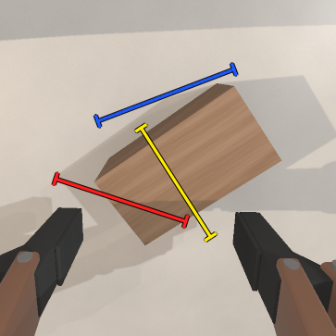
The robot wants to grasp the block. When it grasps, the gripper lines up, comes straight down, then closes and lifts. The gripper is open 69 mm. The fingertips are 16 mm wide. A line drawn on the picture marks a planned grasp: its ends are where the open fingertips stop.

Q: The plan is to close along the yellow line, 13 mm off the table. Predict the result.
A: It's held firmly, and lifts cleanly.
